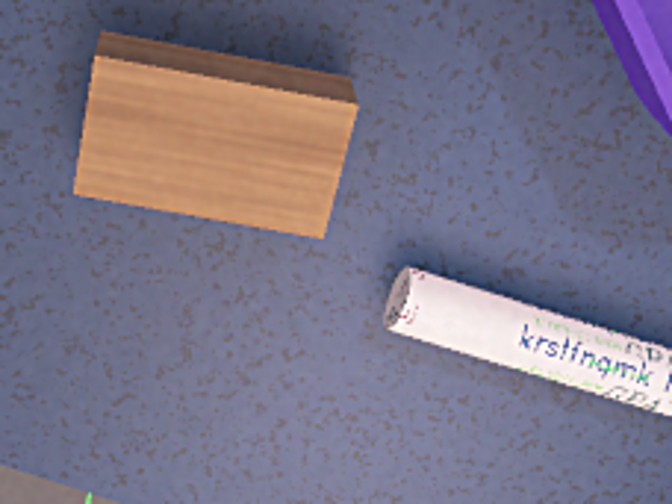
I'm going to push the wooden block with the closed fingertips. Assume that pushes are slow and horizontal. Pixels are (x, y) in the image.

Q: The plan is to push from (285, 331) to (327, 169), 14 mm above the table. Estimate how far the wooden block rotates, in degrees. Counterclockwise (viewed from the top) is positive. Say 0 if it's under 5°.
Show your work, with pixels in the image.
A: In the image, it goes mostly up.
The center of mass is at (212, 135). Projected to the push's height, it's at (212, 141).
The push's line passes right of the center of mass.
Pushing up, right of the center of mass, turns it counterclockwise.
Answer: 30
